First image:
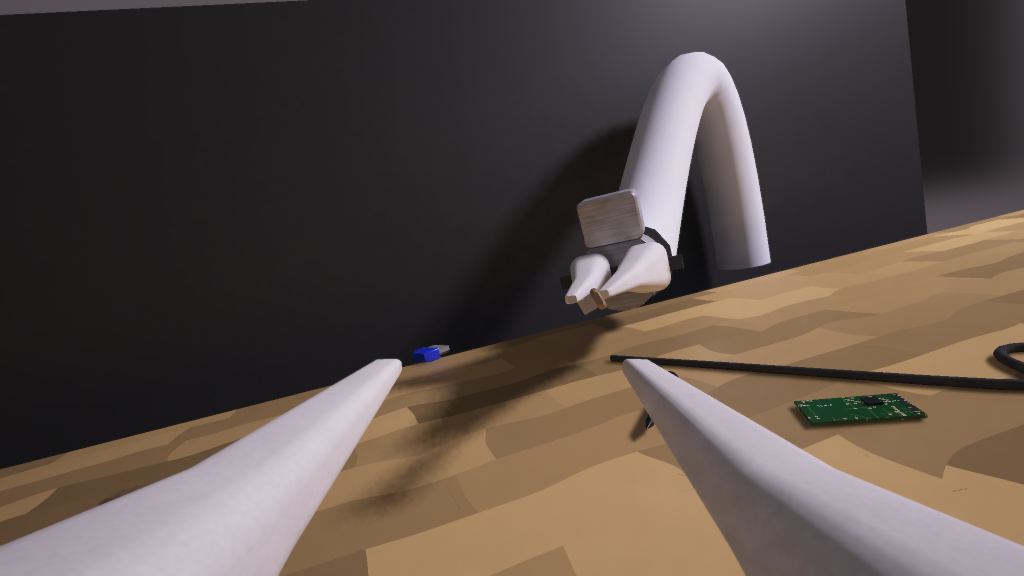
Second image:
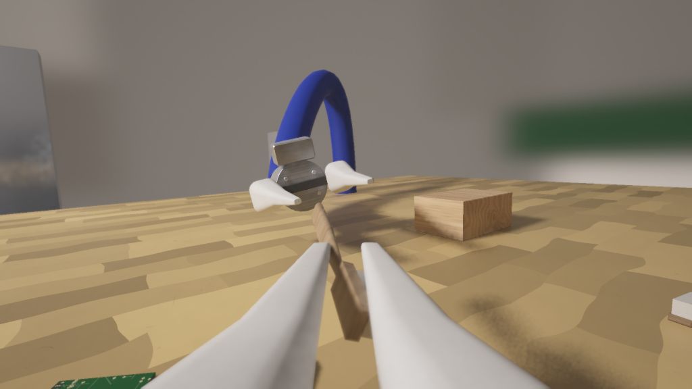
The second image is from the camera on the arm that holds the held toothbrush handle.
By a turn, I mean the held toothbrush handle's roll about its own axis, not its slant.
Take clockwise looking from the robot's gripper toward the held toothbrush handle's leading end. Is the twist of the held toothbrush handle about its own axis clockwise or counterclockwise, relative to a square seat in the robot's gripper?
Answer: clockwise
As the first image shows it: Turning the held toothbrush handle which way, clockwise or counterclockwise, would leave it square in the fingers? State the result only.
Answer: clockwise
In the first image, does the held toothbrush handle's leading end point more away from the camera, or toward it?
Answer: toward
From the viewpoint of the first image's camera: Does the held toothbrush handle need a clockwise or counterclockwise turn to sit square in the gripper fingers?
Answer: clockwise
